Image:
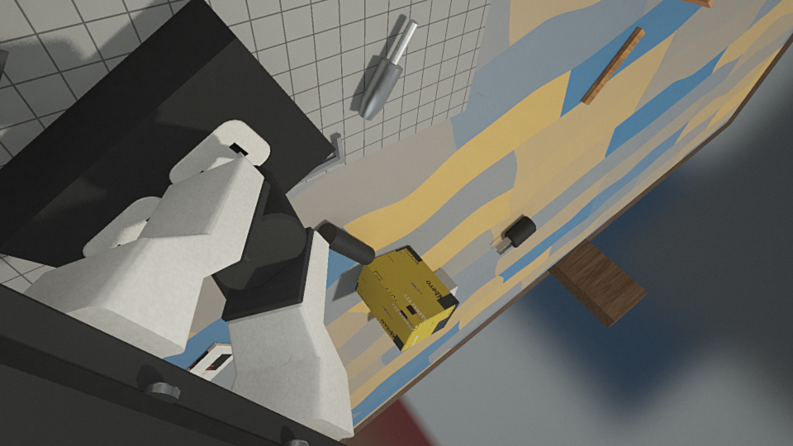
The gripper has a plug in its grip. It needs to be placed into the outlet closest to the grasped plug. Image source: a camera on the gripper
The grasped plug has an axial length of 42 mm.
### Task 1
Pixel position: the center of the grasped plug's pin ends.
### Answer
(228, 172)
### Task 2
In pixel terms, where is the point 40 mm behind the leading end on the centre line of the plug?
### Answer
(258, 248)
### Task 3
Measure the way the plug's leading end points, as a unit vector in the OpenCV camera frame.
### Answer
[-0.45, -0.52, 0.72]
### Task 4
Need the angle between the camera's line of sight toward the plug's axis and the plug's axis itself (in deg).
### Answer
28.0°
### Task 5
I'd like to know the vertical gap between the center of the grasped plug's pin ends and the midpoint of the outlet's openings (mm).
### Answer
4.0 mm
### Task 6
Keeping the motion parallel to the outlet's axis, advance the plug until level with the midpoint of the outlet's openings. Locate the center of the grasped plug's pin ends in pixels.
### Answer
(222, 164)
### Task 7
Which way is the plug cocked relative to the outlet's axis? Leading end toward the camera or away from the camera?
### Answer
Away
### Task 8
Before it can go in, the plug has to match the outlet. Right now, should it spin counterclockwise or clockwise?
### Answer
counterclockwise
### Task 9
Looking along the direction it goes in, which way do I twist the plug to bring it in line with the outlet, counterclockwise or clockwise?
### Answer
Twist it 4.0° counterclockwise.
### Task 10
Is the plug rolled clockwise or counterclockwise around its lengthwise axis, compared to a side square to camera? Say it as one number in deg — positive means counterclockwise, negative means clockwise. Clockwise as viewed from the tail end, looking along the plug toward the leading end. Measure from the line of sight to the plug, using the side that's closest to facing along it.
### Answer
21.9
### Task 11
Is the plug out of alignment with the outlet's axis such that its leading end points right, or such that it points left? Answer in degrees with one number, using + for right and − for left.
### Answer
5.4
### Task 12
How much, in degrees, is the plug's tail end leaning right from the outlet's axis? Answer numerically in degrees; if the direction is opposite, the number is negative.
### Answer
-5.4
